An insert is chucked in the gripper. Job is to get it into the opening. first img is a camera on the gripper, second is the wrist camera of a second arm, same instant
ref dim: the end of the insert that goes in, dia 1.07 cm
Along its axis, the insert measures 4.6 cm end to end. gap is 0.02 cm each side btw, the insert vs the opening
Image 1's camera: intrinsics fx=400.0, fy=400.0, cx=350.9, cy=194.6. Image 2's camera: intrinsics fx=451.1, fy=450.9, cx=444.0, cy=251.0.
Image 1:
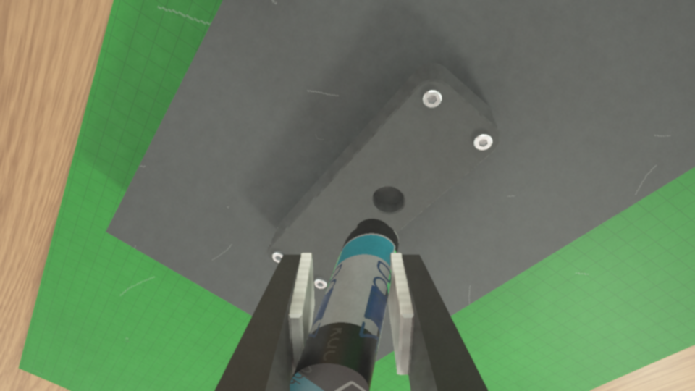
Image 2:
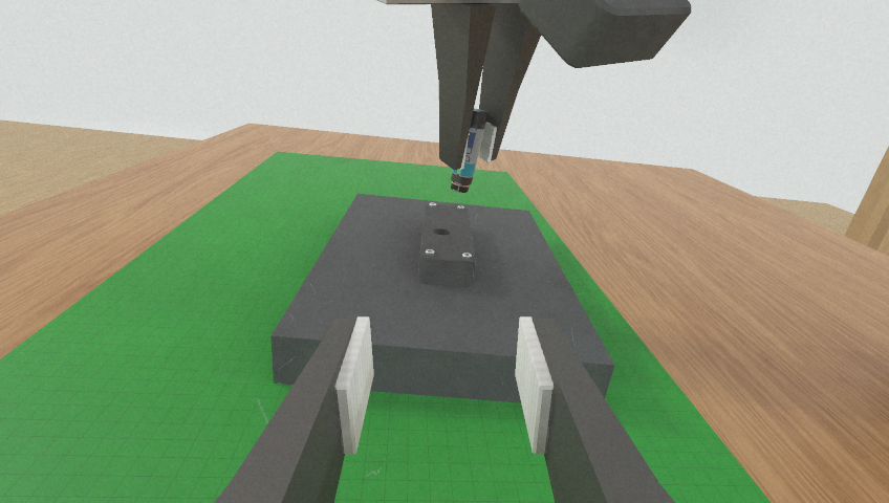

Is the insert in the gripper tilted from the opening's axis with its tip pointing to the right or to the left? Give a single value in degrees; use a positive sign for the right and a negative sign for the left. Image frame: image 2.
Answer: -5.6
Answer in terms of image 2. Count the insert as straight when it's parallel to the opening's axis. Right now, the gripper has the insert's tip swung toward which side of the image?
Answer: Left
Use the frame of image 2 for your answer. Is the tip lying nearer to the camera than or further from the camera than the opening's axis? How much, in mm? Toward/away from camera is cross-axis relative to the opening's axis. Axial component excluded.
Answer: 6 mm nearer
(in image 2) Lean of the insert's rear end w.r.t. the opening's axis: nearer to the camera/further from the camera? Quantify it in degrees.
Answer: 0.7 deg further
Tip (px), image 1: [374, 234]
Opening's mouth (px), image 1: [388, 200]
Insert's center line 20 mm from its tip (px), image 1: [359, 285]
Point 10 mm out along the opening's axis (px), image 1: [386, 218]
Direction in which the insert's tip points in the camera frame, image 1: [0.22, -0.51, 0.83]
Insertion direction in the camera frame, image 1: [0.14, -0.56, 0.82]
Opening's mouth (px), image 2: [441, 231]
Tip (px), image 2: [459, 189]
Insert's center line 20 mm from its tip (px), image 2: [466, 156]
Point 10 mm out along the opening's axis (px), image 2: [443, 216]
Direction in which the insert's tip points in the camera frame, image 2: [-0.20, 0.90, 0.38]
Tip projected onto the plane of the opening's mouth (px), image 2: [453, 236]
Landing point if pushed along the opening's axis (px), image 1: [382, 176]
